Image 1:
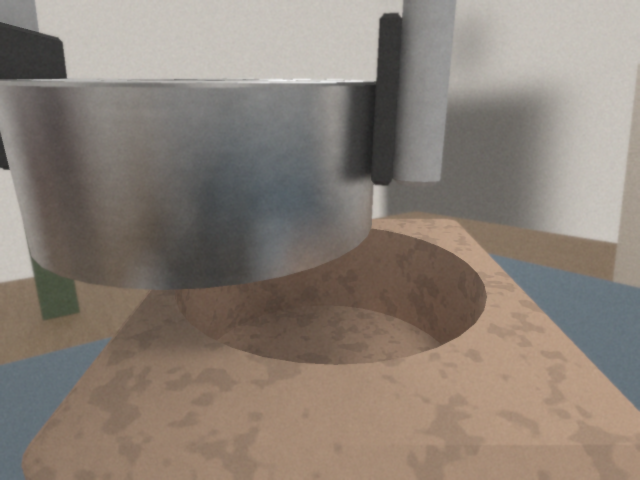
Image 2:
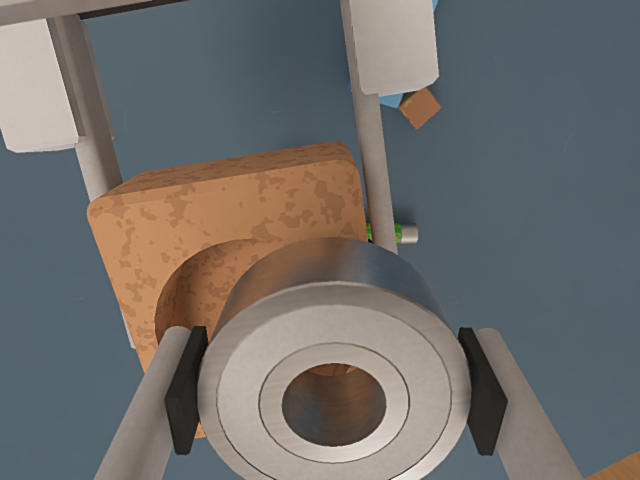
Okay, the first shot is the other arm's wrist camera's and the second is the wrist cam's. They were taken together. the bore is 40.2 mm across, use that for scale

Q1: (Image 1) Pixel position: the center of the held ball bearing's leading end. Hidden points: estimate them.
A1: (214,217)
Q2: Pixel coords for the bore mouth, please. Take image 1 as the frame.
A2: (329,272)
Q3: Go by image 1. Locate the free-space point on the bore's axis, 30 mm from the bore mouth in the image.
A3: (333,27)
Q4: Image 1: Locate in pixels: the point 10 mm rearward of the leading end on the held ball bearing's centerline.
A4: (207,136)
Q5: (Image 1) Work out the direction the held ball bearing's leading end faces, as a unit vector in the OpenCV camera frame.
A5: [0.00, 0.94, 0.35]
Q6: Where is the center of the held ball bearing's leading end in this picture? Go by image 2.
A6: (330,341)
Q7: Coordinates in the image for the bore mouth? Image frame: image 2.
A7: (257,333)
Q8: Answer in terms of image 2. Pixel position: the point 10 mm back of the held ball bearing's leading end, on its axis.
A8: (332,378)
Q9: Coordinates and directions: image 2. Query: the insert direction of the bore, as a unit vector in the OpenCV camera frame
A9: [-0.01, -0.36, 0.93]
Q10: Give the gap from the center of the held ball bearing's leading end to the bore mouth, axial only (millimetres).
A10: 8.3
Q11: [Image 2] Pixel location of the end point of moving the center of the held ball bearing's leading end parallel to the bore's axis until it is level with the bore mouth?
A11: (329,316)
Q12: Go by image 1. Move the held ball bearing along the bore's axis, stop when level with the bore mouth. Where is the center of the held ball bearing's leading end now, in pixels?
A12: (219,277)
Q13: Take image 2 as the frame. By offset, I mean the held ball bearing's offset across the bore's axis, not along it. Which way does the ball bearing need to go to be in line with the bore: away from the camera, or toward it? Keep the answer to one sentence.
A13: It needs to go away from the camera.
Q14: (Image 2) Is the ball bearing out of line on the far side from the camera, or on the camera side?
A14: On the camera side, 5.3 mm.
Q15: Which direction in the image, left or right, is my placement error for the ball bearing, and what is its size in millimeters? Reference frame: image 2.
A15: Right, 13.7 mm
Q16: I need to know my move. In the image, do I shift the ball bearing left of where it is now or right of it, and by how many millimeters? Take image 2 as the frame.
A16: Left of it, 13.7 mm
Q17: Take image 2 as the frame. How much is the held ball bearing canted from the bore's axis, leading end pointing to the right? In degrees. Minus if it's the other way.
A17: 0
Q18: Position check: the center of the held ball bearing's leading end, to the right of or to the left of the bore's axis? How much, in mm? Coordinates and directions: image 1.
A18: 14.7 mm left
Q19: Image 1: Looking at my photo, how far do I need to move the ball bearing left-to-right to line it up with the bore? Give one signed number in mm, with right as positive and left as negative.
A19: +14.7 mm
